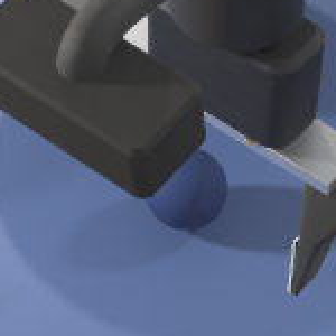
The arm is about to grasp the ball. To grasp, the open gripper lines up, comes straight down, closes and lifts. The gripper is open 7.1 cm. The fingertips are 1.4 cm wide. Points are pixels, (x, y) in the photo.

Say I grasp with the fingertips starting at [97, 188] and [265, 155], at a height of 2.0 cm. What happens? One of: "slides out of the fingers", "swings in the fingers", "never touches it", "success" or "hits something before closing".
success
